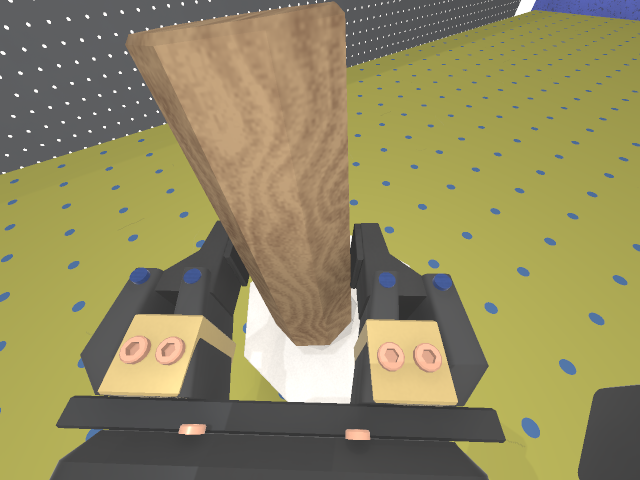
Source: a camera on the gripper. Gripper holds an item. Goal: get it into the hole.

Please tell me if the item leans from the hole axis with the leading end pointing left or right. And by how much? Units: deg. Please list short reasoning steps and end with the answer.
Leading end at (314, 309)
50 mm back along its center line: (297, 242)
If it were straight, that would be at (306, 252)
The difference has a component of 8.5 px left
At about 2.82 px/mm, that's 8.5 / 2.82 = 3.0 mm
Its back end leans asin(3.0 / 50) = 3° that way, so its leading end points right
So: Right, 3 degrees
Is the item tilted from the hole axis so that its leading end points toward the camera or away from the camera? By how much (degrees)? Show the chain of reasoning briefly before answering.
Leading end at (314, 309)
50 mm back along its center line: (297, 242)
If it were straight, that would be at (306, 252)
The difference has a component of 11.3 px away from the camera
At about 2.24 px/mm, that's 11.3 / 2.24 = 5.0 mm
Its back end leans asin(5.0 / 50) = 6° that way, so its leading end points toward the camera
So: Toward, 6 degrees
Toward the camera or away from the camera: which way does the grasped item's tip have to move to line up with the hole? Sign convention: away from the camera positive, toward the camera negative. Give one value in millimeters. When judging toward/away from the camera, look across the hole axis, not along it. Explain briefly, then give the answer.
Leading end at (314, 309), hole at (317, 308)
Gap along the axis ≈ 14.6 mm
Pushed straight in, it lands at (315, 319)
Its miss has a component of 10.8 px toward the camera
Scale that way ≈ 1.71 px/mm
Offset = 10.8 / 1.71 = 6.3 mm
So: +6.3
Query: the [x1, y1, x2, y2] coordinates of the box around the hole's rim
[280, 275, 355, 349]
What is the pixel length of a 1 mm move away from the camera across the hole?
1.7
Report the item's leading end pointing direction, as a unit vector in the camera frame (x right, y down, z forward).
[0.10, 0.69, 0.71]
